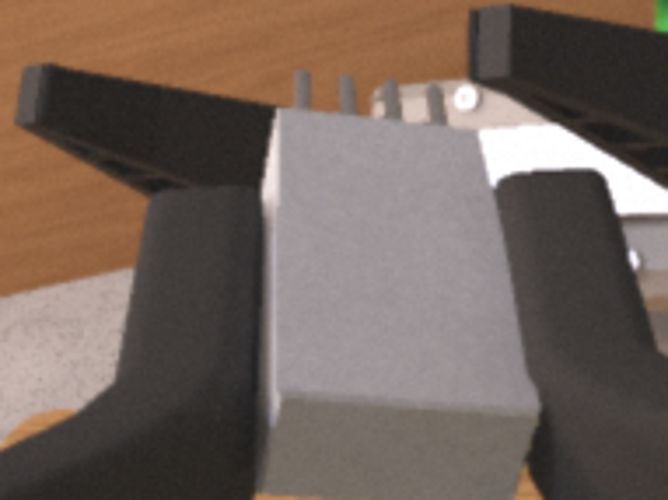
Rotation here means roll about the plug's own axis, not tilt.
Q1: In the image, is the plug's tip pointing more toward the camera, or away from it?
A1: Away
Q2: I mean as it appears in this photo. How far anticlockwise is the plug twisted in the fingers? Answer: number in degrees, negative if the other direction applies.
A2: -12
